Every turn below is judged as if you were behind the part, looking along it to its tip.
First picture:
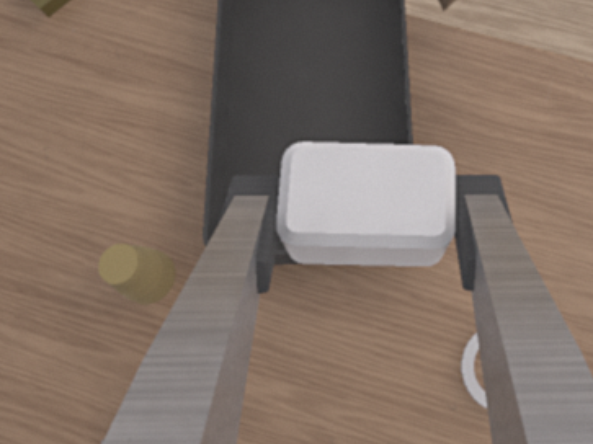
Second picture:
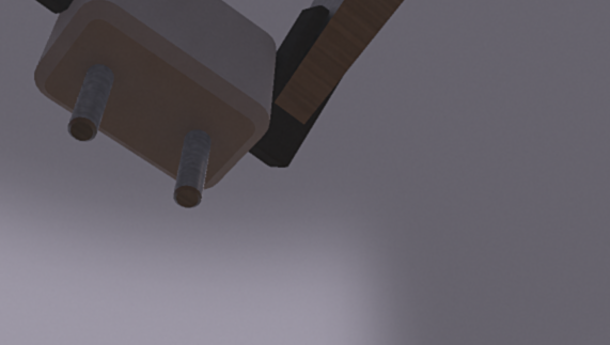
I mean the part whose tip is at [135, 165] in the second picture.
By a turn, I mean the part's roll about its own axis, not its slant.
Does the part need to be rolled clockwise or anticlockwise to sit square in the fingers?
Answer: anticlockwise

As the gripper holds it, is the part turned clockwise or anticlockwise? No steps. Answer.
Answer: clockwise
